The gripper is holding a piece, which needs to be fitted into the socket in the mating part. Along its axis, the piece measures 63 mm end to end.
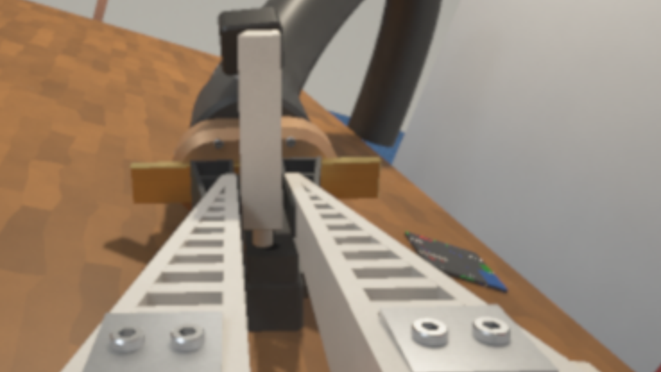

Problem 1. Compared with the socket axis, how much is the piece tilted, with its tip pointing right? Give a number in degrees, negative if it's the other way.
0
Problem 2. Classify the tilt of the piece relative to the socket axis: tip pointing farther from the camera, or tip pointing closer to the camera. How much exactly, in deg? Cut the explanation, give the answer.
0 degrees
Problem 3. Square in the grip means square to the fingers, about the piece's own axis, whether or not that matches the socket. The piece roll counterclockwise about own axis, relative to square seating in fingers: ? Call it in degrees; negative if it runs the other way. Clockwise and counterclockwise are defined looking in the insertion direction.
-4
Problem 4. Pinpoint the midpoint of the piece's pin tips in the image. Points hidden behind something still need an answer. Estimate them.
(263, 226)
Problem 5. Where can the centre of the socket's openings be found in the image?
(267, 227)
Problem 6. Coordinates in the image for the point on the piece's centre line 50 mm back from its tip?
(261, 75)
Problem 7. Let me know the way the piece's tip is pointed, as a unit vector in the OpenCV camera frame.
[0.03, 0.98, 0.19]
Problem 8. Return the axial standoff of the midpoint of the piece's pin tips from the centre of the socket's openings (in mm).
1.3 mm
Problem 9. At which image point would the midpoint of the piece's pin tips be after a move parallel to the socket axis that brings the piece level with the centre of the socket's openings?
(263, 229)
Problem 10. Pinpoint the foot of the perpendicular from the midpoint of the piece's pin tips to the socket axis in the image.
(267, 224)
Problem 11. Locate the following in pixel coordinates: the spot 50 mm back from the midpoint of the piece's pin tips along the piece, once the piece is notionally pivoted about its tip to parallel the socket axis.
(261, 75)
